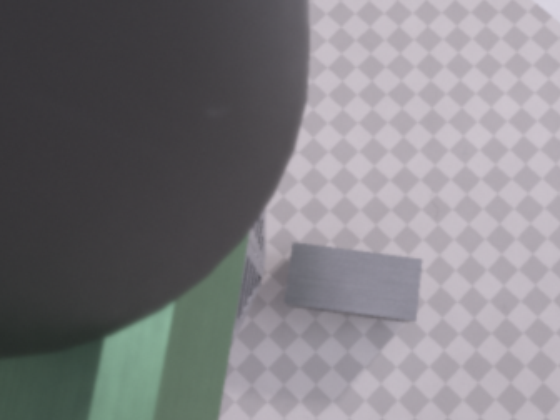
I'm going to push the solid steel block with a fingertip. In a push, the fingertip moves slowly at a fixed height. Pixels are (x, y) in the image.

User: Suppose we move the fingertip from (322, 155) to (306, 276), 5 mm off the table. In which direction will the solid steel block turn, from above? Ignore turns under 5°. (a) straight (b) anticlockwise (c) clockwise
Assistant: b

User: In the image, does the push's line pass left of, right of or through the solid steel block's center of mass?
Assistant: Left of it

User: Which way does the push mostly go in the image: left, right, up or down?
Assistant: down
